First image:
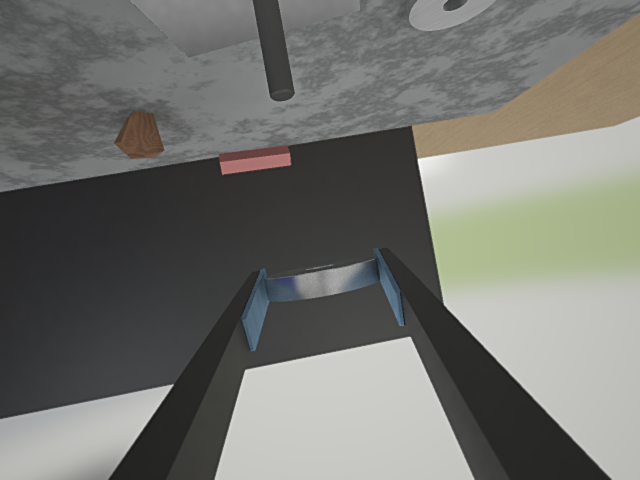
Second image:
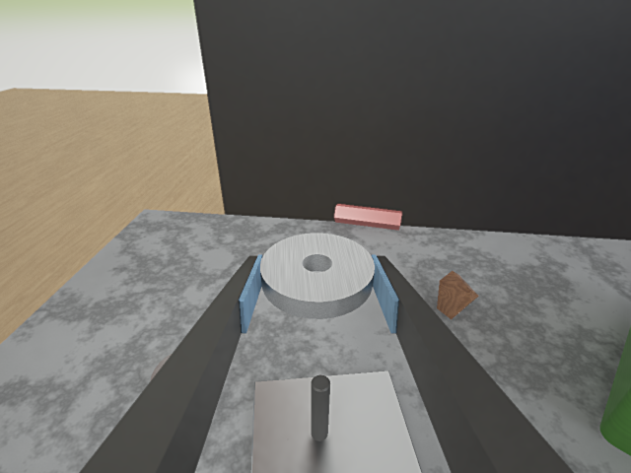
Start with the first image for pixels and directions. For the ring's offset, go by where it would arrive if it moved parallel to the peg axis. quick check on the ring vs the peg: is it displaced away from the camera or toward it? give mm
toward the camera, 2.1 mm
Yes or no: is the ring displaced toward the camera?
Yes
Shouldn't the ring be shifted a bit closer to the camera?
No
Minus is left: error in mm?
2.4 mm
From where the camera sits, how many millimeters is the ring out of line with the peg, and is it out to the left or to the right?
2.4 mm, to the right
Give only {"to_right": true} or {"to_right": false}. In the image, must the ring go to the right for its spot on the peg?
{"to_right": false}
